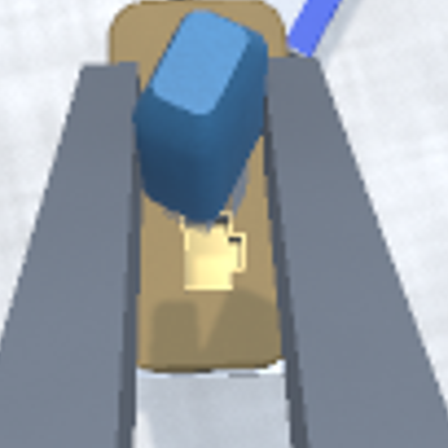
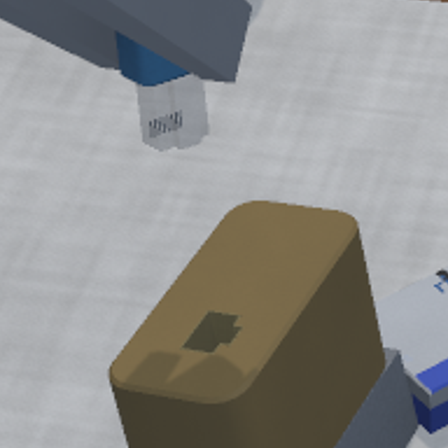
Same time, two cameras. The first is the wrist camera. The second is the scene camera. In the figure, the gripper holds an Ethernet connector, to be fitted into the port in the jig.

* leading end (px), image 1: (204, 192)
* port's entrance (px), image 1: (207, 251)
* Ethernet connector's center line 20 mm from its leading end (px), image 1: (202, 142)
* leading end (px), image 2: (176, 139)
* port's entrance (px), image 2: (210, 332)
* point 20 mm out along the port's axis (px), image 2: (191, 255)
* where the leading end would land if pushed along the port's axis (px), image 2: (220, 319)
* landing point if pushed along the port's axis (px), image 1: (207, 227)
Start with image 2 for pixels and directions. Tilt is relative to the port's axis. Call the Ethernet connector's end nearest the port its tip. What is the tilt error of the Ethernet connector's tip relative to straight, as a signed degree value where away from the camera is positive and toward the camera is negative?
-9°
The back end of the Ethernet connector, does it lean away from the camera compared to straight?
Yes
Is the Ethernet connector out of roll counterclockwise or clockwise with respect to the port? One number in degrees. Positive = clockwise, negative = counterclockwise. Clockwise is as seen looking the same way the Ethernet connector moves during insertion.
27
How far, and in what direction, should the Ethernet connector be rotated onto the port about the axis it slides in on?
27 degrees counterclockwise
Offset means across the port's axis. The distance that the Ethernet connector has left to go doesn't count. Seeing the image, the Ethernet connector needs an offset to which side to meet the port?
The left
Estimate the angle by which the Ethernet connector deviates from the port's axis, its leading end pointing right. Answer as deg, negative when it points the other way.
-7
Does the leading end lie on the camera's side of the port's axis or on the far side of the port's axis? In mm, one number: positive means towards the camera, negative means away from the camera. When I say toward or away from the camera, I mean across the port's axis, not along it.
-3.4
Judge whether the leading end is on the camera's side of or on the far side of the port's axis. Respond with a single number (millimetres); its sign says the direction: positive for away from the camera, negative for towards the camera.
3.4
